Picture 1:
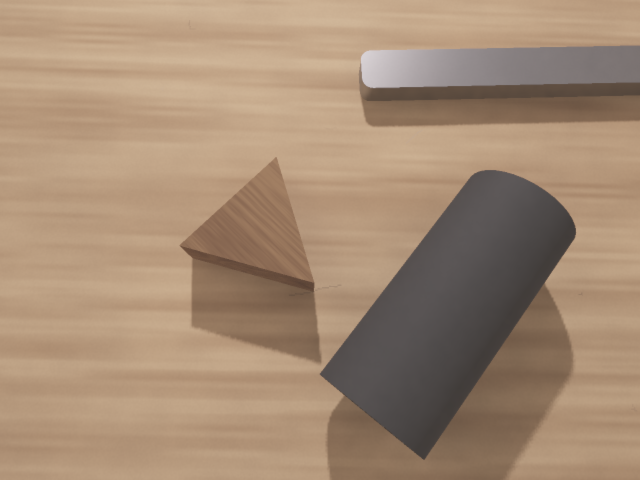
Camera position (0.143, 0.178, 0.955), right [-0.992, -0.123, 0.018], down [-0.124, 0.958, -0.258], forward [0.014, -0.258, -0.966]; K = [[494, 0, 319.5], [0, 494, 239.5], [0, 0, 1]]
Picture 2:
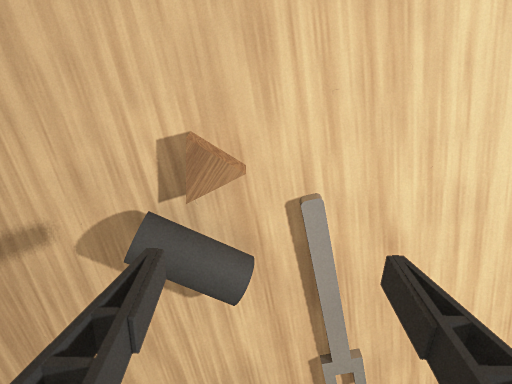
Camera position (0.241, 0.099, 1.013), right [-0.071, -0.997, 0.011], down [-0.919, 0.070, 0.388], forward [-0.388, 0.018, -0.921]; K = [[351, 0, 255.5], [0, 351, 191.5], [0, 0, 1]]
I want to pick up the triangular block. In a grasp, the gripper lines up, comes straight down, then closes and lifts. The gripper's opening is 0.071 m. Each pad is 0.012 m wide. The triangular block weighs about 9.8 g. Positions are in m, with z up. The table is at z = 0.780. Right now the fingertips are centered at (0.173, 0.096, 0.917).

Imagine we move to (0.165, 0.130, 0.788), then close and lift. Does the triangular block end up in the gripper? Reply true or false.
true

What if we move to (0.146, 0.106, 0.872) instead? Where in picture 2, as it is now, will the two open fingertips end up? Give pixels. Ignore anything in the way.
(177, 258) and (326, 262)

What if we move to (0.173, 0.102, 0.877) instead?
(174, 211) and (337, 216)

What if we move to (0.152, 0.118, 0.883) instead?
(142, 262) and (304, 267)

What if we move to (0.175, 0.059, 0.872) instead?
(272, 195) and (432, 201)

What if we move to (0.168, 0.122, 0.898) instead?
(112, 250) and (298, 255)

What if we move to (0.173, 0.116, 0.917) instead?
(103, 267) and (321, 273)

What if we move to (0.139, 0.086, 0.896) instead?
(216, 300) and (384, 304)

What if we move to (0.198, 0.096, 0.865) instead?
(184, 145) and (346, 151)
